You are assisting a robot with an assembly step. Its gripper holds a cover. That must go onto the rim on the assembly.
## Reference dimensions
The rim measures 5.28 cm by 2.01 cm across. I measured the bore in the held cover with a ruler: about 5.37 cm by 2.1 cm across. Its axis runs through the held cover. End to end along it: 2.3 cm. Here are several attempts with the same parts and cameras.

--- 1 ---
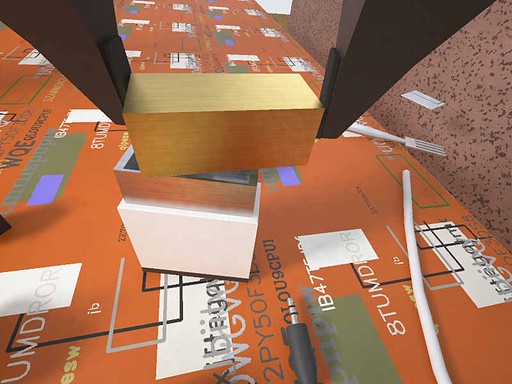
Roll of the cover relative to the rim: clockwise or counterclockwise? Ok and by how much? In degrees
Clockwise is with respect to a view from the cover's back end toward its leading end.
counterclockwise, 17°
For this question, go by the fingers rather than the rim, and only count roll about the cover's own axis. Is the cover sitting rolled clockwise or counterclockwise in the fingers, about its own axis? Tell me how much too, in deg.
counterclockwise, 17°
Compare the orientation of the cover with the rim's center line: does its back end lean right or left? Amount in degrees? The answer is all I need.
left, 1°
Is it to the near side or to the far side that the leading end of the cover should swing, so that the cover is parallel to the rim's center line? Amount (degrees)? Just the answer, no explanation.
near side, 2°
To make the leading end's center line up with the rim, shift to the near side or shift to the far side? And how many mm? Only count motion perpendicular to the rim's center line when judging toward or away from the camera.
far side, 3.1 mm
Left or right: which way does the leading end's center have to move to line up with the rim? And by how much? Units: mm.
left, 12.8 mm
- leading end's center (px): [225, 150]
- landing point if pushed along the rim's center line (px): [225, 165]

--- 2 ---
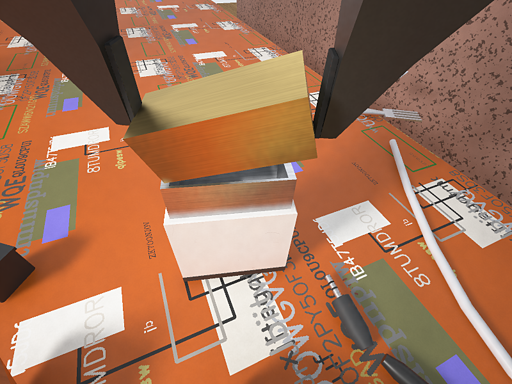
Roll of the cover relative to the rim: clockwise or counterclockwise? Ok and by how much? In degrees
clockwise, 12°
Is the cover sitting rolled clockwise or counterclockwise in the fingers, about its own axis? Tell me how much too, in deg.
counterclockwise, 1°
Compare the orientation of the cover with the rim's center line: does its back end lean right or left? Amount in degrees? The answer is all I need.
left, 19°
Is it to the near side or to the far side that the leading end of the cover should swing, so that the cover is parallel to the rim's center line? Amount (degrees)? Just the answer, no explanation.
near side, 6°
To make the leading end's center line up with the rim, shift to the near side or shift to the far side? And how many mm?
far side, 2.6 mm
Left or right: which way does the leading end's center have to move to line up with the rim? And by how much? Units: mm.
left, 3.8 mm
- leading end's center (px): [237, 147]
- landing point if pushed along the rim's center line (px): [238, 171]

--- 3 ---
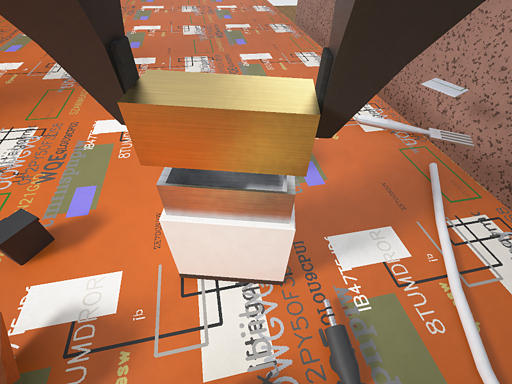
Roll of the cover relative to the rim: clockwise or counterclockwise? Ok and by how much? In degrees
0°
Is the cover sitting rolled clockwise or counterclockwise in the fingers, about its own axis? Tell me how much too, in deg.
0°
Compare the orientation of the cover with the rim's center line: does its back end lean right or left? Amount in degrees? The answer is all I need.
0°
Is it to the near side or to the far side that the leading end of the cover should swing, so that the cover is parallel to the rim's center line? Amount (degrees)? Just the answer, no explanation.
0°
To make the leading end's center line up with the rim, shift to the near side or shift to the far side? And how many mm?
0.0 mm
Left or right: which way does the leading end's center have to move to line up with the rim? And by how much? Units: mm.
0.0 mm
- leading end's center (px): [227, 150]
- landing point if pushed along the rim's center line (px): [229, 172]

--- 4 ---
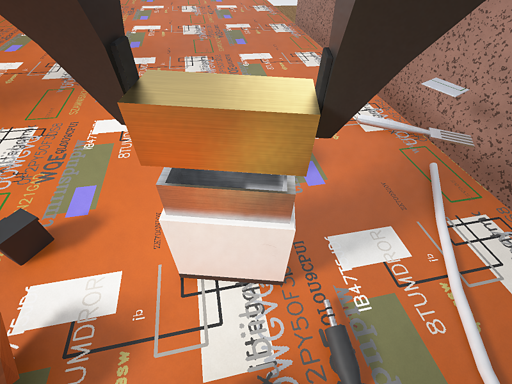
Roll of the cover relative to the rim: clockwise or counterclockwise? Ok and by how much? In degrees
0°
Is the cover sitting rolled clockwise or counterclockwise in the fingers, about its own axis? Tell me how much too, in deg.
0°
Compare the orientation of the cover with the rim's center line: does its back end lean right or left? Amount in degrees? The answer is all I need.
0°
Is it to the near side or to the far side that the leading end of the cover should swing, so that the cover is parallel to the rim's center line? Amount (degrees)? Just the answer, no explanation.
0°
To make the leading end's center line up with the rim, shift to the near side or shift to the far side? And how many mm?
near side, 0.2 mm
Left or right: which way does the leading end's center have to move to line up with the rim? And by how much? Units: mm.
0.0 mm
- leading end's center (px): [227, 150]
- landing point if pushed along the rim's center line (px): [229, 171]

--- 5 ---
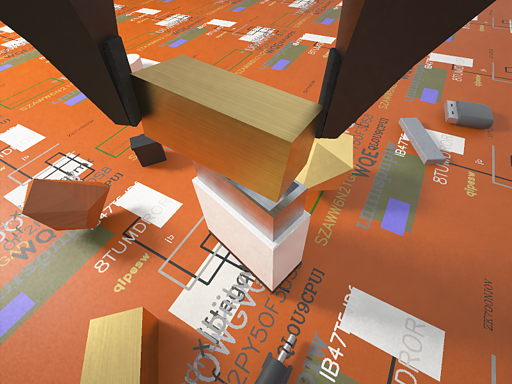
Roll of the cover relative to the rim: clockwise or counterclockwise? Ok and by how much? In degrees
counterclockwise, 14°
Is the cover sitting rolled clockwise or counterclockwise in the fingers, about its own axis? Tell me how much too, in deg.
clockwise, 27°
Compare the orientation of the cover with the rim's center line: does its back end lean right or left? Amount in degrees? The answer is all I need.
right, 9°
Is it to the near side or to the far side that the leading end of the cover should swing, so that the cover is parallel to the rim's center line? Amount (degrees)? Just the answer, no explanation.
far side, 2°
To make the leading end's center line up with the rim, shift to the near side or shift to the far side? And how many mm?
far side, 4.4 mm
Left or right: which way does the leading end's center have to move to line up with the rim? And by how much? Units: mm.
right, 6.6 mm
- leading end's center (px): [225, 150]
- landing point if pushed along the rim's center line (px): [229, 178]

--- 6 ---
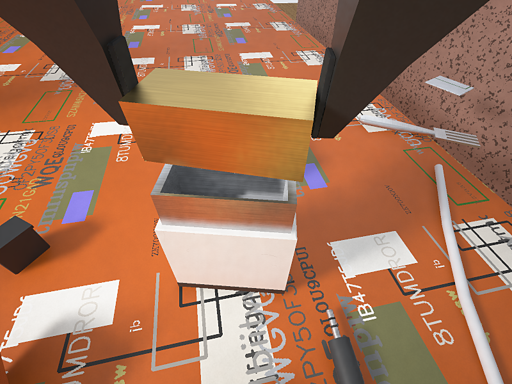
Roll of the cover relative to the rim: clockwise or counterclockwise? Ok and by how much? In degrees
clockwise, 8°
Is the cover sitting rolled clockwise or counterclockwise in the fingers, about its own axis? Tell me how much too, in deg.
clockwise, 8°
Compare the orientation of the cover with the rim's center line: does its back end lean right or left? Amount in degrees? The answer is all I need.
left, 2°
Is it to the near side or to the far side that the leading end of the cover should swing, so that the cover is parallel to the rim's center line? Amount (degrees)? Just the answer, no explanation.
near side, 1°
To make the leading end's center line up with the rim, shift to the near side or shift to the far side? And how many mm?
near side, 6.0 mm
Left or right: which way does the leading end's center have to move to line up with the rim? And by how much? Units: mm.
left, 1.6 mm
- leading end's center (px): [229, 150]
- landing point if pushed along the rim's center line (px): [230, 169]
